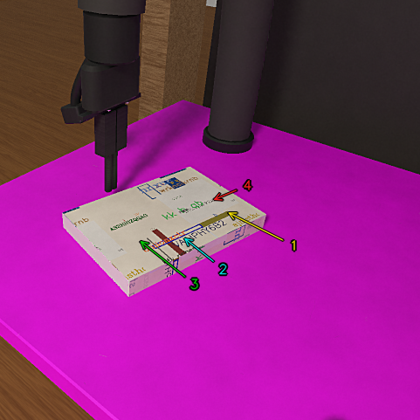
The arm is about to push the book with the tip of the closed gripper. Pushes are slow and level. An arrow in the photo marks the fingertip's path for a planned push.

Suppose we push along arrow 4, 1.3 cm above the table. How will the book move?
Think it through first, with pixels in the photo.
The push goes from (236, 190) to (214, 199).
In the photo, it goes mostly left.
The center of mass is at (164, 220).
The push's line passes through the center of mass.
Pushing left, through the center of mass, slides it with almost no turn.
Answer: It slides along with almost no turn.
